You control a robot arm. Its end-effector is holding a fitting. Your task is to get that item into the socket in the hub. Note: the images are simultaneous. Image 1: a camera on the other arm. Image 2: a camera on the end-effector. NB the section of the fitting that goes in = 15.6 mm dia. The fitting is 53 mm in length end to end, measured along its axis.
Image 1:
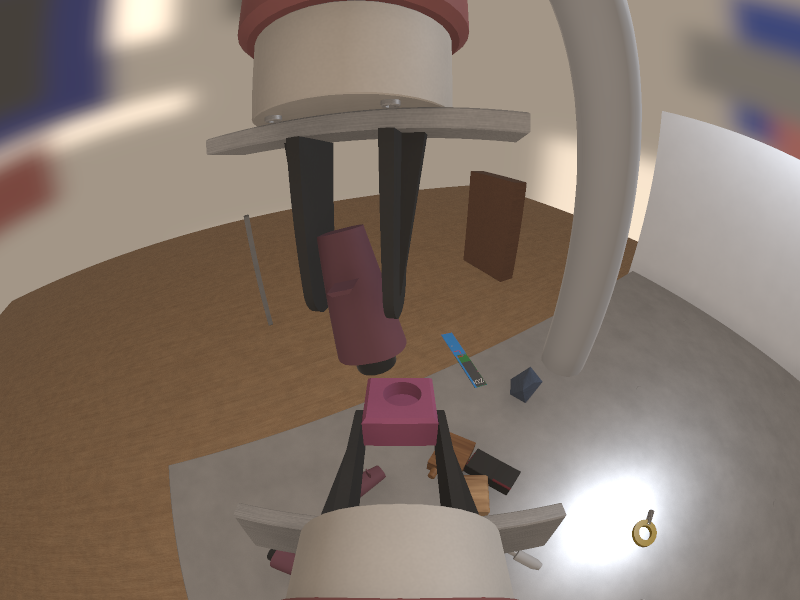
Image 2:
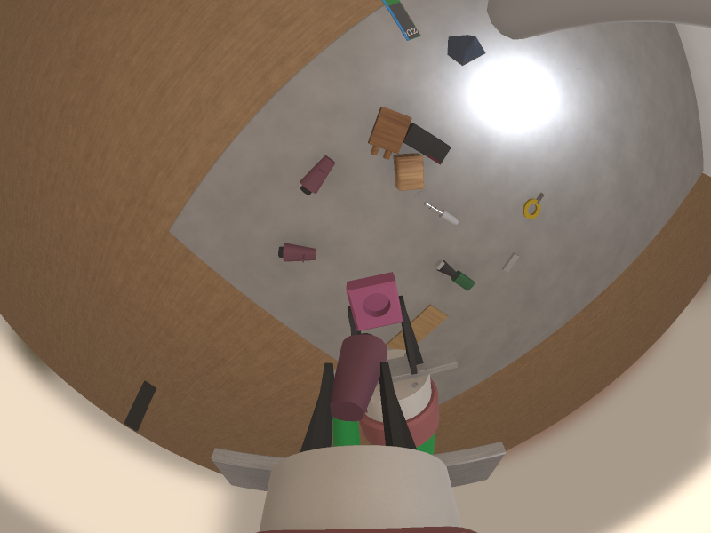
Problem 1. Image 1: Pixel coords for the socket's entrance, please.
[402, 393]
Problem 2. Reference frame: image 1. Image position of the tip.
[377, 364]
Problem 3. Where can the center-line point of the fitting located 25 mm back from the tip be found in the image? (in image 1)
[360, 305]
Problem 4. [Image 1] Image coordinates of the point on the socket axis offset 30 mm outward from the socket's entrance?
[402, 336]
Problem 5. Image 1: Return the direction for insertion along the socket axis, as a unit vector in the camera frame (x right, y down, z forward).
[0.00, 0.93, 0.38]
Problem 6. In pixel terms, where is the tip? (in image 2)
[366, 343]
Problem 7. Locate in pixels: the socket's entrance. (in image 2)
[376, 305]
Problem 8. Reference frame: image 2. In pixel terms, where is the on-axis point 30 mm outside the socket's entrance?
[381, 332]
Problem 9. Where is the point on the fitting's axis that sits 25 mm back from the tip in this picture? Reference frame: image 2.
[358, 371]
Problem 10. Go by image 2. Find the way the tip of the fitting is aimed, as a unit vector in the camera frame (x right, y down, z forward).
[0.21, -0.36, 0.91]
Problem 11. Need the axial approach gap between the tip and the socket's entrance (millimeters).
23.3
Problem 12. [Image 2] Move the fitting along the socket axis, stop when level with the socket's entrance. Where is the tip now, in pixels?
[365, 322]
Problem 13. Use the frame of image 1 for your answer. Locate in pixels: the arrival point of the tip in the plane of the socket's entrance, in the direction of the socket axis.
[379, 409]
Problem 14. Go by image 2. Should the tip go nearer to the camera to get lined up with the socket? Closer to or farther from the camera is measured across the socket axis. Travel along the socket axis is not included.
yes
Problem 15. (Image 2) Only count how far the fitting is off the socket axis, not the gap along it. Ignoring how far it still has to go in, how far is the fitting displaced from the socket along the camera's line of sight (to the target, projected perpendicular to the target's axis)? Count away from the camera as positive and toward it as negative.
+11.7 mm
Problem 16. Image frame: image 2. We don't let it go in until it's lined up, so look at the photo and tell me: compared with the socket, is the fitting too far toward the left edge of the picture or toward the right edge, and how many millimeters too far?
Toward the left edge, 8.8 mm
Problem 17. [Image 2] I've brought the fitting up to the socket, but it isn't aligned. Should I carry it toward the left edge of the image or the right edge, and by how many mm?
The right edge, 8.8 mm
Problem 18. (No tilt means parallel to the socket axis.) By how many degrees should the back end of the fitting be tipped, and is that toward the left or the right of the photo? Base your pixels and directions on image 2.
13°, toward the right.
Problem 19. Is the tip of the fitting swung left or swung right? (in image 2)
It's swung right.
